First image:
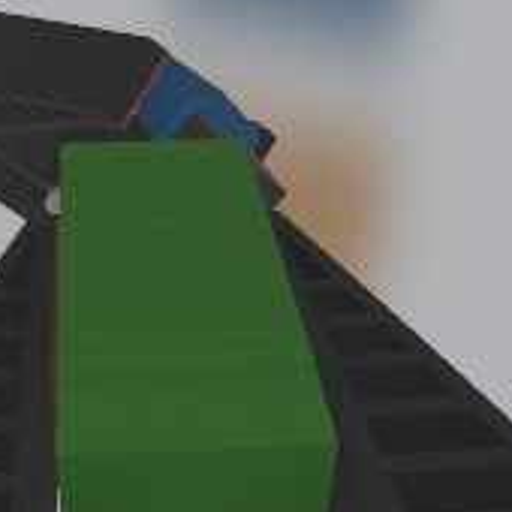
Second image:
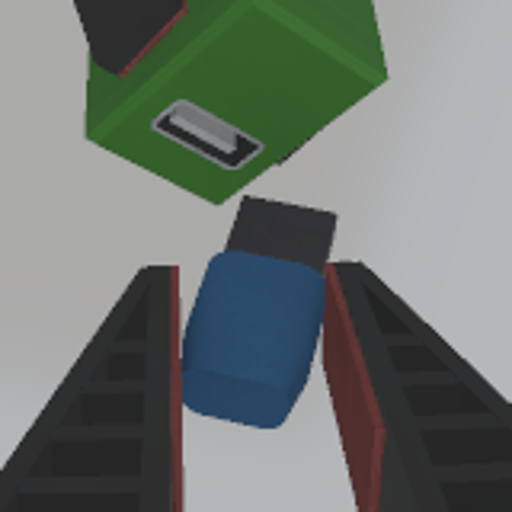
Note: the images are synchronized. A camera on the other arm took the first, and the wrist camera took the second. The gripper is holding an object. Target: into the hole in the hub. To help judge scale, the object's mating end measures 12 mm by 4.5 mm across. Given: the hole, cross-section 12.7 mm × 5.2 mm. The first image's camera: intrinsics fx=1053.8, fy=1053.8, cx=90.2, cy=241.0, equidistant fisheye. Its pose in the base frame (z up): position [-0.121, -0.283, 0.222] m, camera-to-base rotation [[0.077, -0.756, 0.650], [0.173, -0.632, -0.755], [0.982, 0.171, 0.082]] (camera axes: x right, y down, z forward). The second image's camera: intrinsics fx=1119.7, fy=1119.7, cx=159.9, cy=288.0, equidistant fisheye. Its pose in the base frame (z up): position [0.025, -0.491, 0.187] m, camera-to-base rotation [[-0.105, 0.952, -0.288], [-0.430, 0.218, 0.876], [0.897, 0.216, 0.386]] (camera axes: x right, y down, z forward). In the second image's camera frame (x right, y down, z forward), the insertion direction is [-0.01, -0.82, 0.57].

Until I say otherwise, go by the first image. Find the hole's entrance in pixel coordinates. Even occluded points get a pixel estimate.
(151, 214)
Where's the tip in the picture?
(249, 188)
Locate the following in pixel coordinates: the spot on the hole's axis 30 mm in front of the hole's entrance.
(137, 115)
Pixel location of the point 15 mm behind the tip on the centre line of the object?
(204, 132)
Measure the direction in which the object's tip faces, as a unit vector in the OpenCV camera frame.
[0.31, 0.57, -0.76]
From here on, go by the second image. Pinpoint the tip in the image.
(289, 215)
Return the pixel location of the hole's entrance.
(208, 135)
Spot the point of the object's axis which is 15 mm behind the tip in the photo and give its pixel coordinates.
(262, 303)
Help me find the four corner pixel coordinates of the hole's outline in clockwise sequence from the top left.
(154, 125), (181, 101), (260, 146), (233, 167)
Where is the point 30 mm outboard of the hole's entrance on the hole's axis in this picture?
(217, 346)
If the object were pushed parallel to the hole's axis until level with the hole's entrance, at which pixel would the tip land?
(285, 180)
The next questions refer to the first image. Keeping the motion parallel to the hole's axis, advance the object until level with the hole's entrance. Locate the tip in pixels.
(256, 209)
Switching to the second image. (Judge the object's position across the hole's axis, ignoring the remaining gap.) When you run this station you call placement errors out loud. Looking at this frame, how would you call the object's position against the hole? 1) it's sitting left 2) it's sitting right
2
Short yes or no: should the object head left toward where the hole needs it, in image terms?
Yes
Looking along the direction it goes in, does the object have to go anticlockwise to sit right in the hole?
No
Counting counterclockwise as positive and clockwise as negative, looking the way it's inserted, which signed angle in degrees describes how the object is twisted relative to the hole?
40°
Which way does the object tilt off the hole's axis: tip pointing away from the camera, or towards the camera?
Away
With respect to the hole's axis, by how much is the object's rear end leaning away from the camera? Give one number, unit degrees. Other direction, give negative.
-8
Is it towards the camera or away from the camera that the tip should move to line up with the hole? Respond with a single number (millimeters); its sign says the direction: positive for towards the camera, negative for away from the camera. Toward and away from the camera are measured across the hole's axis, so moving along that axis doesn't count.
9
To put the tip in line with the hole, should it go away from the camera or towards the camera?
Towards
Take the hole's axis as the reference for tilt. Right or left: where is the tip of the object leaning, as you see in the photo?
right
